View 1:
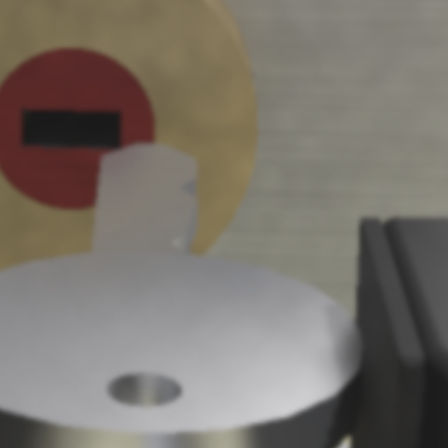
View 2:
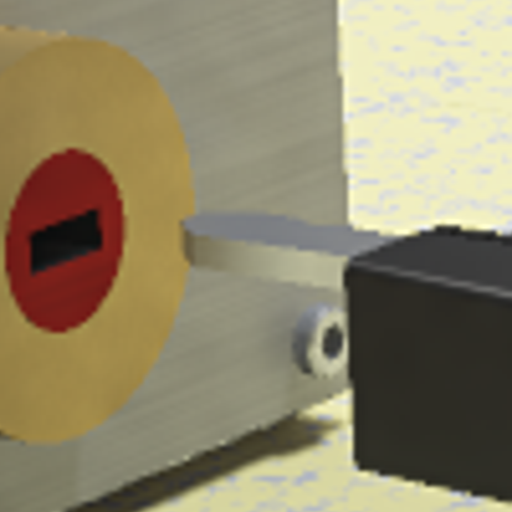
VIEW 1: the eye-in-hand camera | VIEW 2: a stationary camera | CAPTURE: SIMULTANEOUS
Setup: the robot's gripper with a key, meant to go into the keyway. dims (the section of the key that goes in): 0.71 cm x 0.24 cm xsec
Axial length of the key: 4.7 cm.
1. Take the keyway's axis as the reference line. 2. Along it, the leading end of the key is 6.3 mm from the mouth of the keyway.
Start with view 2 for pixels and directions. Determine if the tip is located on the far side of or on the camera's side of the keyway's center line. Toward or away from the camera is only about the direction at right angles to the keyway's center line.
far side
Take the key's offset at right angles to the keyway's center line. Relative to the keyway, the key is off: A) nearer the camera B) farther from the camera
B
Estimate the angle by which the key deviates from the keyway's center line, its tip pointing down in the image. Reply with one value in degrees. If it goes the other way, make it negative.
0
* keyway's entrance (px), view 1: (71, 129)
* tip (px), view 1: (150, 160)
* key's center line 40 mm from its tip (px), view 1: (143, 402)
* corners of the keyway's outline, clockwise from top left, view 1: (21, 108), (122, 111), (121, 150), (20, 147)
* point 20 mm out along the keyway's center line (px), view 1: (55, 221)
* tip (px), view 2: (190, 233)
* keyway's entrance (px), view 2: (65, 241)
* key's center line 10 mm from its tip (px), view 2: (302, 250)
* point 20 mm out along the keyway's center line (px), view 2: (289, 276)
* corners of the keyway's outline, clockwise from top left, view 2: (28, 232), (99, 206), (101, 249), (31, 275)
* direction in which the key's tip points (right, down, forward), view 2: [-0.85, -0.13, 0.51]
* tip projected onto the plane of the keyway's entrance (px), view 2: (121, 222)
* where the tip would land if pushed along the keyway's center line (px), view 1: (151, 133)
